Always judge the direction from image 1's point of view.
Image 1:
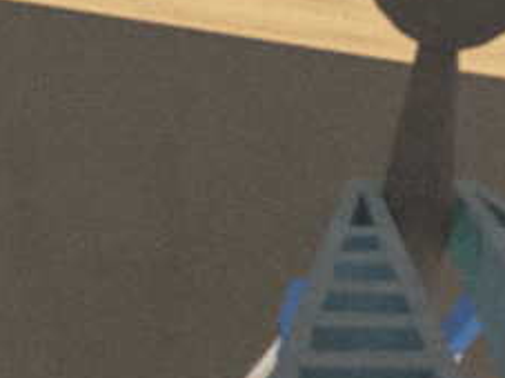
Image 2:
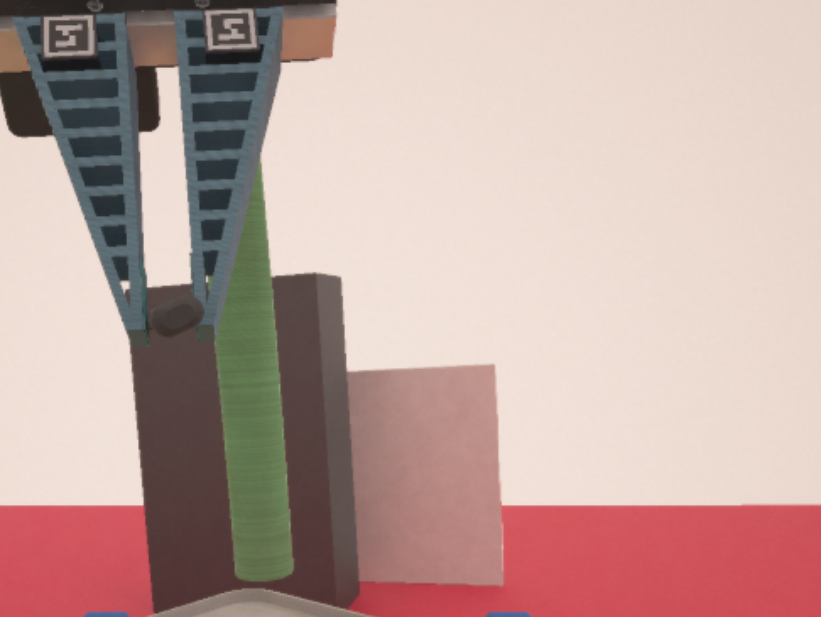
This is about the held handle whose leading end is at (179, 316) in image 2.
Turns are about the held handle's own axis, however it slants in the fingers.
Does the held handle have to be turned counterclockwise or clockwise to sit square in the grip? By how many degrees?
Counterclockwise, 22°
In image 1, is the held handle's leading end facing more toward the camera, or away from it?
Away
